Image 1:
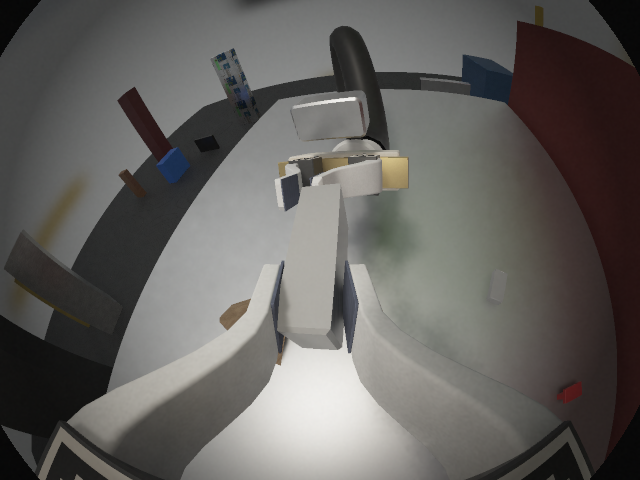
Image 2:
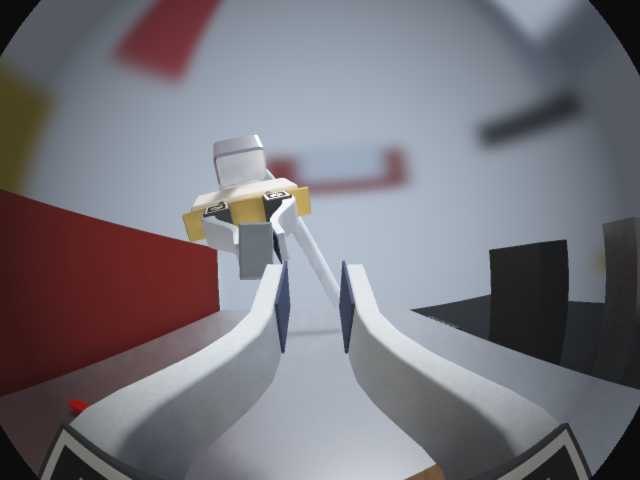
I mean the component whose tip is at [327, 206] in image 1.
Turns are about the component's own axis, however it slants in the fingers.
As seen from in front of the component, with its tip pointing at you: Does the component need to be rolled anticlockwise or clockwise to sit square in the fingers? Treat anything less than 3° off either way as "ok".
anticlockwise
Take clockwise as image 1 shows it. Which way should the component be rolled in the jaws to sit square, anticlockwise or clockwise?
clockwise
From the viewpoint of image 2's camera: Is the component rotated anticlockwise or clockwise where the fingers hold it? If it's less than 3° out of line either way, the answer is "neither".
clockwise
